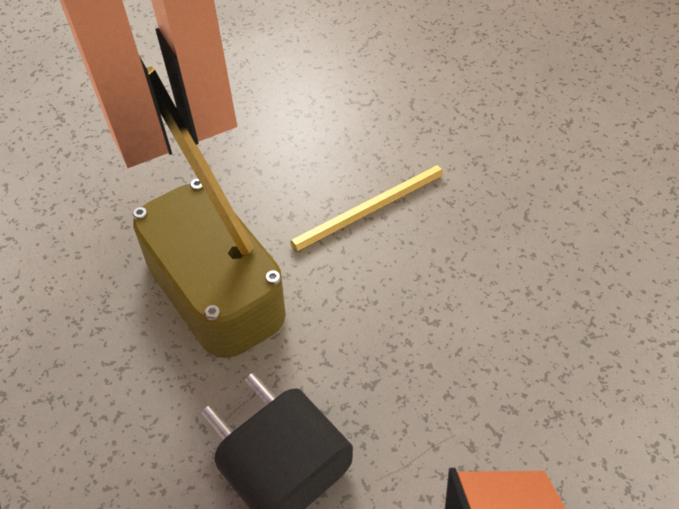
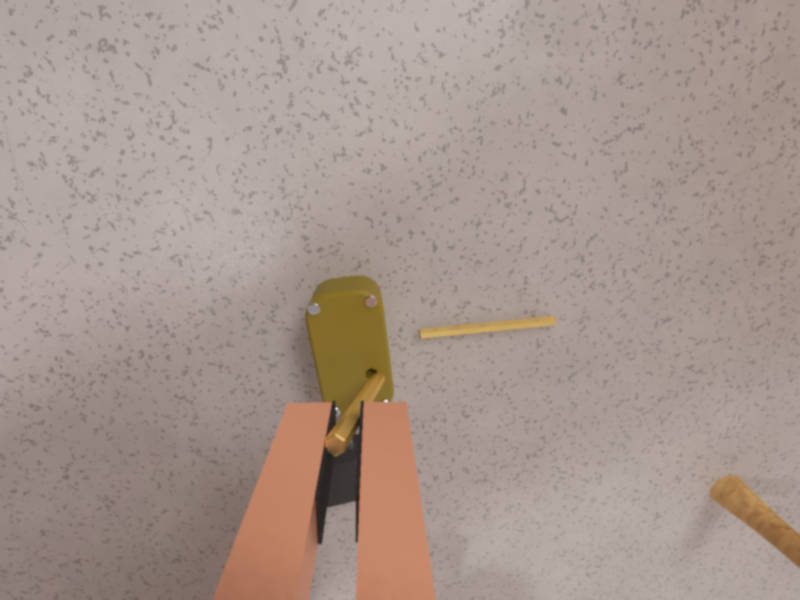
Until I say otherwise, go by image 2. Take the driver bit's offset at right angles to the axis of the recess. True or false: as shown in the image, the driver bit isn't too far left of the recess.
True
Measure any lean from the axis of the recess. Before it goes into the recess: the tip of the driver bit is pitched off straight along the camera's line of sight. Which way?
Away from the lens
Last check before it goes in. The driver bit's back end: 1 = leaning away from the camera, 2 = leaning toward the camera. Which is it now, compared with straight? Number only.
2
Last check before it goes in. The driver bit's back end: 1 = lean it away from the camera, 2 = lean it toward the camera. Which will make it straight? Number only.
1
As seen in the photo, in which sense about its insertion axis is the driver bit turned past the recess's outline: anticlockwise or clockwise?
clockwise
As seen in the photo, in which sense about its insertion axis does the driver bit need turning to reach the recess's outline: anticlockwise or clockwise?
anticlockwise
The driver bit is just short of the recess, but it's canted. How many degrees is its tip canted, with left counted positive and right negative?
-10°
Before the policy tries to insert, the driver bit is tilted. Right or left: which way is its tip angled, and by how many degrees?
Right, 10 degrees
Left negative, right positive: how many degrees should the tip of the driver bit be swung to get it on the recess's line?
-10°
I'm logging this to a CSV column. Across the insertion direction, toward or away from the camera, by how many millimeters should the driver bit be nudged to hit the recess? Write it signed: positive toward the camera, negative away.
1.7
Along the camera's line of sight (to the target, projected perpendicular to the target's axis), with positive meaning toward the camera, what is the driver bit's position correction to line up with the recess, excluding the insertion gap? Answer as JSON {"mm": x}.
{"mm": 1.7}
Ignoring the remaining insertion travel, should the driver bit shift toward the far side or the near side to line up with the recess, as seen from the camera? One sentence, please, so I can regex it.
It should shift toward the near side.
